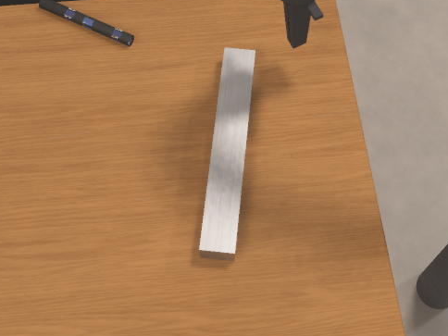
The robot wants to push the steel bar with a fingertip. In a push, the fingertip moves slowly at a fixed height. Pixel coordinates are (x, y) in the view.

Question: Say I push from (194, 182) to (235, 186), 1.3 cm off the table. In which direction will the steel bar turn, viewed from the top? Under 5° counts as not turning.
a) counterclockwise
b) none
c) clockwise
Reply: a
